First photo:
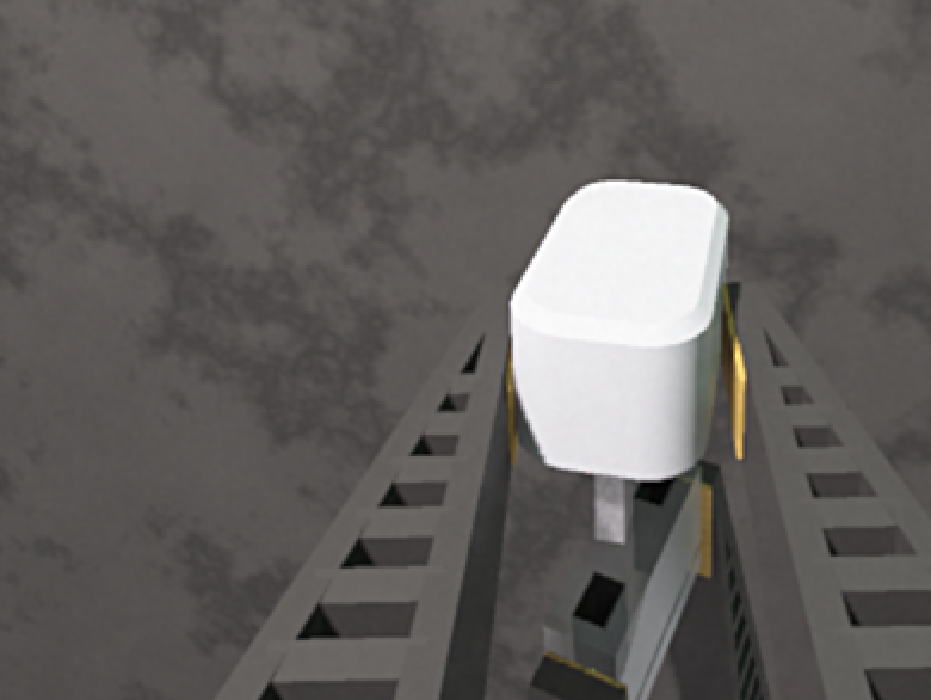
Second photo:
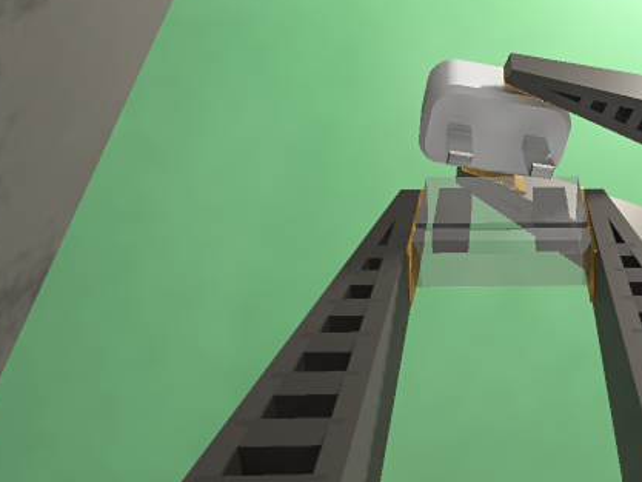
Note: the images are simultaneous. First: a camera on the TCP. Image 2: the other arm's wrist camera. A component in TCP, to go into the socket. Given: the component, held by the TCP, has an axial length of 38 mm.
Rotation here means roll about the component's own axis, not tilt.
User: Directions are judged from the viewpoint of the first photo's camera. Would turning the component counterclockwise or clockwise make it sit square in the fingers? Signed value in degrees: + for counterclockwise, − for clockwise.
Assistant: 11
